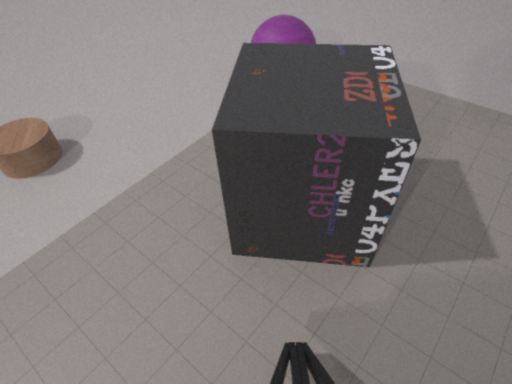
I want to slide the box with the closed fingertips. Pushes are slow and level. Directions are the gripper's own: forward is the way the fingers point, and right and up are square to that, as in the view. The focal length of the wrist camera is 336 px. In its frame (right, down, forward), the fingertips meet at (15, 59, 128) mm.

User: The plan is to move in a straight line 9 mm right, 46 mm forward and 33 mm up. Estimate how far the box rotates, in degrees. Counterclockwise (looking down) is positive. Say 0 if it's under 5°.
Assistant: 0

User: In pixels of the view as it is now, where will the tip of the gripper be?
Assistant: (305, 228)
